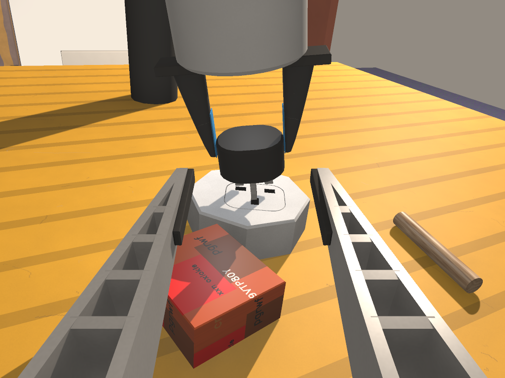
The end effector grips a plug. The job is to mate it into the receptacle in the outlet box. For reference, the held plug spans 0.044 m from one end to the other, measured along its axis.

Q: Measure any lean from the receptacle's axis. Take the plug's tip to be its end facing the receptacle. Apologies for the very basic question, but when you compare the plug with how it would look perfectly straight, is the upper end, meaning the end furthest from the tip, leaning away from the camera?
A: No

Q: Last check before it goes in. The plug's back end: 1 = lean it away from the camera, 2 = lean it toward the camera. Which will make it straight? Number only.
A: 1

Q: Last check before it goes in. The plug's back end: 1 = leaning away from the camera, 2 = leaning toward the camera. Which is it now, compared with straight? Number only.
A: 2

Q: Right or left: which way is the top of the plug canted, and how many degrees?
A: Left, 9 degrees

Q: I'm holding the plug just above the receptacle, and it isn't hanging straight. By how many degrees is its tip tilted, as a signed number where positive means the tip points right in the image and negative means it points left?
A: 9°

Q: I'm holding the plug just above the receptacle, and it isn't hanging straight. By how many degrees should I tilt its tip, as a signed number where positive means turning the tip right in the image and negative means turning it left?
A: -9°
